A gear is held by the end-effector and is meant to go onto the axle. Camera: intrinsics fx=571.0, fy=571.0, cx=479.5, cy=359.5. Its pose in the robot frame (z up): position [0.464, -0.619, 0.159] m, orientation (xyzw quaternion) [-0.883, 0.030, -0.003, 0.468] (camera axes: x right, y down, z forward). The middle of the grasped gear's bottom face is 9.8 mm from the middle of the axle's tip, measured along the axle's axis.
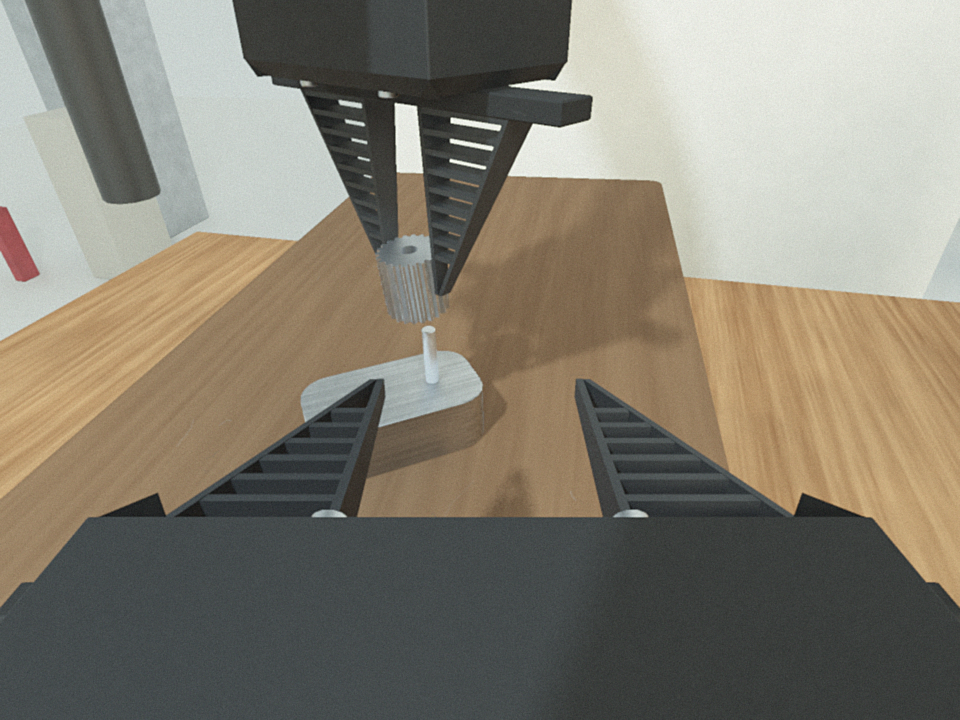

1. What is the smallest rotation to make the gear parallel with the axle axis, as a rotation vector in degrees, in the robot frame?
[-4, 4, 0]
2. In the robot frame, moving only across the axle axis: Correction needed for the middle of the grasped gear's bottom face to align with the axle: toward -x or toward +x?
+x
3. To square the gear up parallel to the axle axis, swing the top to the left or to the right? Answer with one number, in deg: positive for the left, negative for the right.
-4
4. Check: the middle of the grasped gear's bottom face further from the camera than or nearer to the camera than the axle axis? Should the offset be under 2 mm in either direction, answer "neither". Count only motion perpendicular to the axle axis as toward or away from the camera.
neither
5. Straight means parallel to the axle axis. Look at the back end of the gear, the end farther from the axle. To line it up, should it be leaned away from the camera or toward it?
Away
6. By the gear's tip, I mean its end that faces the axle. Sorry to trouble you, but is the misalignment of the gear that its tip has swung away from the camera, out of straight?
Yes
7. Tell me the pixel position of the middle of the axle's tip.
x=428, y=329
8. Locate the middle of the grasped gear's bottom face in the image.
x=418, y=306
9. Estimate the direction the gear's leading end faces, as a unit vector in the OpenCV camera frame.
[0.08, 0.78, 0.62]
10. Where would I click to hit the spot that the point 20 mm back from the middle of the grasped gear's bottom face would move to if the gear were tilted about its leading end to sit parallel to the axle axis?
x=414, y=255
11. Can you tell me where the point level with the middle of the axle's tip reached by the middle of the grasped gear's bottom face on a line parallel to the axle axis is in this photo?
x=421, y=329
